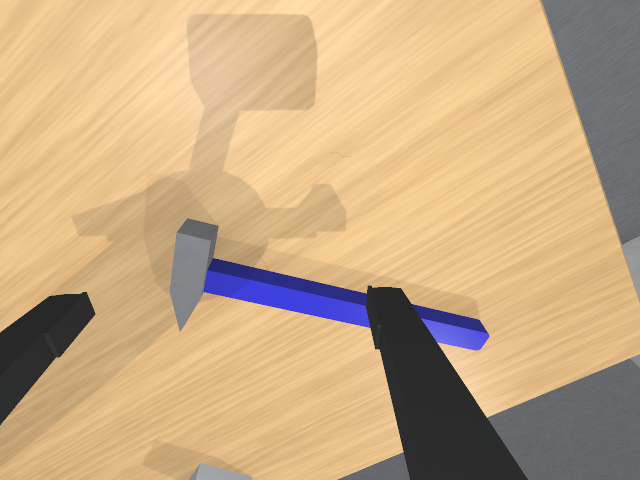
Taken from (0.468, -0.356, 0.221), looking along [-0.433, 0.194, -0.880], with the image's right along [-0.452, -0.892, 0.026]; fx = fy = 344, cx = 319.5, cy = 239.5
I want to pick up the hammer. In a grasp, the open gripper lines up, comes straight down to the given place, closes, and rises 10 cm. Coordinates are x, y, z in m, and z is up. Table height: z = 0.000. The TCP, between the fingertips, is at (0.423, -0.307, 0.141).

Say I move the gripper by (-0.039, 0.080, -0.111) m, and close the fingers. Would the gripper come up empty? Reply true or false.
true

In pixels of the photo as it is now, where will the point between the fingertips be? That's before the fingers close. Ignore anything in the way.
(196, 280)
